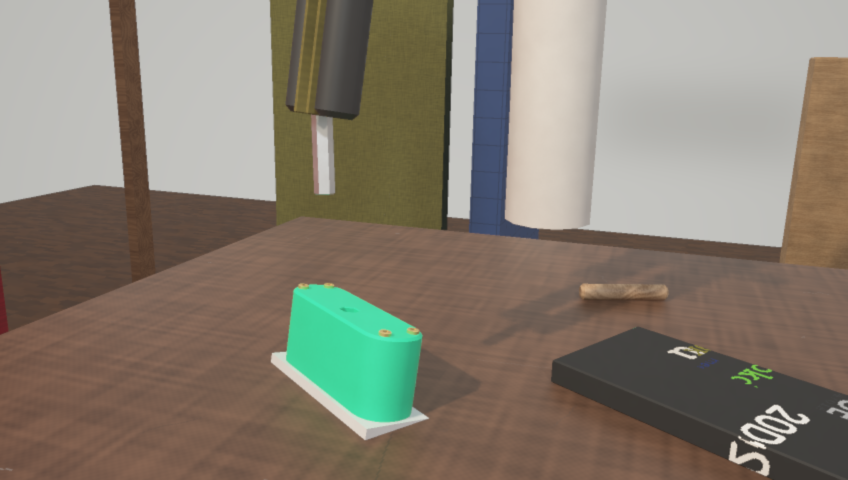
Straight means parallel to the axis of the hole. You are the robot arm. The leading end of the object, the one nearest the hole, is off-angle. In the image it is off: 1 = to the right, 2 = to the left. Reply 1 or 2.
1

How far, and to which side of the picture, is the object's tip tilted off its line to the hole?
9.0° to the right

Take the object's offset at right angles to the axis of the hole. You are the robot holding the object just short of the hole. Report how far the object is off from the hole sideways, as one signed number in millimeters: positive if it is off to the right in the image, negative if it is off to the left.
-13.4 mm

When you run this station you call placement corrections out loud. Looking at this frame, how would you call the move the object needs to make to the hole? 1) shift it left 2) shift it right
2

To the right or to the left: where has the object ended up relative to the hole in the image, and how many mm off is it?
To the left, 13.4 mm

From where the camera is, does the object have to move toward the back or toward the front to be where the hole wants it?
back
